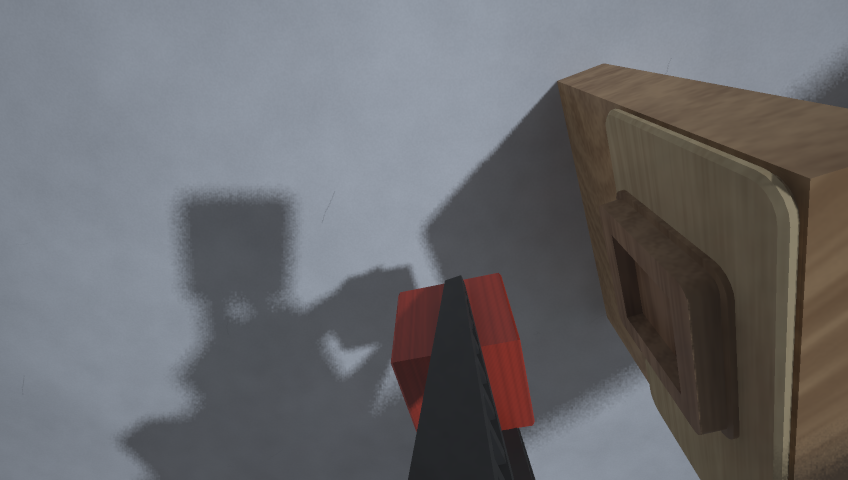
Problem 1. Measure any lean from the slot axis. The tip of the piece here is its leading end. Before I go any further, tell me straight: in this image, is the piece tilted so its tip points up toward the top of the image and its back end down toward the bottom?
No
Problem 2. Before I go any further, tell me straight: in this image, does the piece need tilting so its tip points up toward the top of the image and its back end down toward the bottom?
Yes
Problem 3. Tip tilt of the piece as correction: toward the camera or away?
As correction, the tip should be tilted 4° toward the camera.
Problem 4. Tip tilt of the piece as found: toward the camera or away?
As found, the tip is tilted 4° away from the camera.
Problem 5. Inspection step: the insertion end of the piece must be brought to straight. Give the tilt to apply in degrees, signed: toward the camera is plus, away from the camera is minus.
4°
